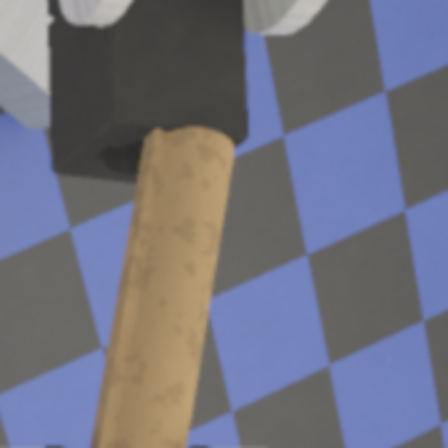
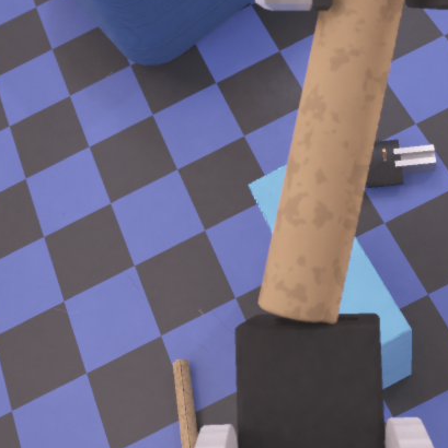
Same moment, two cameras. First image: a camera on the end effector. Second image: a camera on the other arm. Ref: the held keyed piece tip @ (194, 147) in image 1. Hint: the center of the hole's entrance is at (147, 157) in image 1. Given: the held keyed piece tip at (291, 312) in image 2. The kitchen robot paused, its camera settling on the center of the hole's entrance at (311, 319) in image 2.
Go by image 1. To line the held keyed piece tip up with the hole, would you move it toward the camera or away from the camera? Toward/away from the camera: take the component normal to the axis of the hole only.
away
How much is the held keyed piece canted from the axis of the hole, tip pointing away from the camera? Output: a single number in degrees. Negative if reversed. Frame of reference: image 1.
10.2
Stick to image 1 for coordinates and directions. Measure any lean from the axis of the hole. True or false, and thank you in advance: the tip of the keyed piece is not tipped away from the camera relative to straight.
False
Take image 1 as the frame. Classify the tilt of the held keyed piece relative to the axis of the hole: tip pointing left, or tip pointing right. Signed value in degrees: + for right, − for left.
10.2
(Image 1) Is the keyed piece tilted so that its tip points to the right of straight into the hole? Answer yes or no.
yes
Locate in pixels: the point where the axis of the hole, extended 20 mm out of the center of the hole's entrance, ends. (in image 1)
(153, 338)
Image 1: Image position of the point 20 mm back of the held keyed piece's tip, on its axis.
(164, 324)
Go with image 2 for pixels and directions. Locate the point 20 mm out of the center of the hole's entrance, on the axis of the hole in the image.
(305, 155)
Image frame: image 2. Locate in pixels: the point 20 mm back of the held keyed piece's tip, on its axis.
(327, 139)
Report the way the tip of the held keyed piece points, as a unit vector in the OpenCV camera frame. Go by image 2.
[-0.21, 0.98, 0.00]
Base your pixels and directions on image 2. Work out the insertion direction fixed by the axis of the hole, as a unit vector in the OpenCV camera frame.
[0.03, 1.00, -0.09]
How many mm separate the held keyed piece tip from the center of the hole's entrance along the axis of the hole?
1.4 mm
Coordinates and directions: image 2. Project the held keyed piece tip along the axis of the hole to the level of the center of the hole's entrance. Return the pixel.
(291, 324)
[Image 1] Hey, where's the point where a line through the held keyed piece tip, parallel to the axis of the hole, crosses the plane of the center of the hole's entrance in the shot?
(194, 134)
